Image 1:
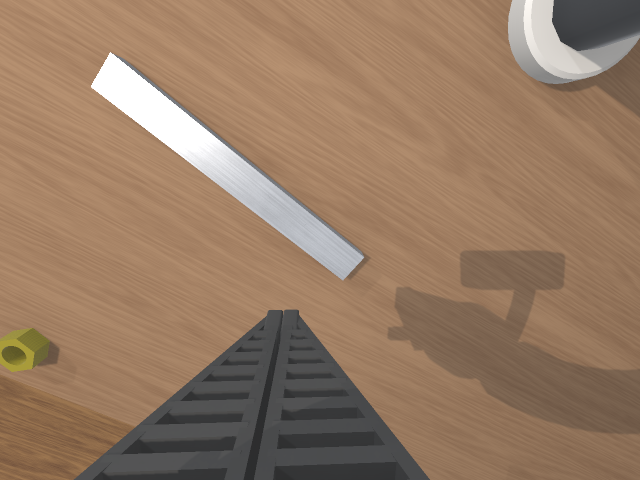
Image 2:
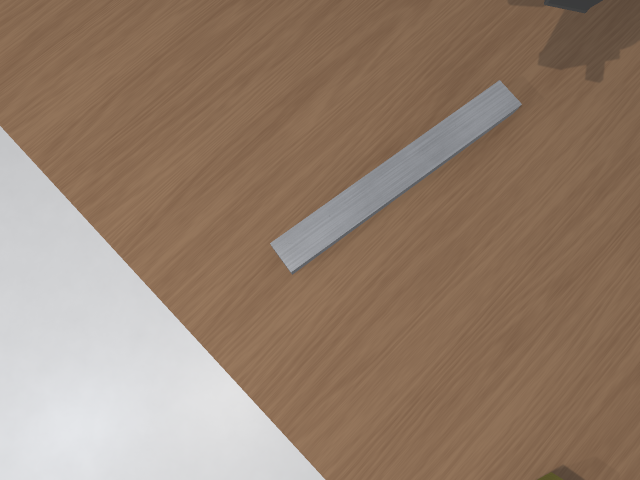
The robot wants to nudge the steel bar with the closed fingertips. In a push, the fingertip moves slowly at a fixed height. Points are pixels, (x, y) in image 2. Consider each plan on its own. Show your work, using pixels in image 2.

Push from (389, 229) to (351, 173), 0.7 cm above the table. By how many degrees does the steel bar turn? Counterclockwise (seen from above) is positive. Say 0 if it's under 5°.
Center of mass: (399, 174)
Looking along the push, its line passes 3.2 cm left of the center of mass.
Pushing on the left turns it clockwise.
Answer: -23

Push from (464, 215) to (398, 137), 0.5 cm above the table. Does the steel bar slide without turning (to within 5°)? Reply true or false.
Center of mass: (399, 174)
Looking along the push, its line passes 2.1 cm right of the center of mass.
Pushing on the right turns it counterclockwise.
Answer: false
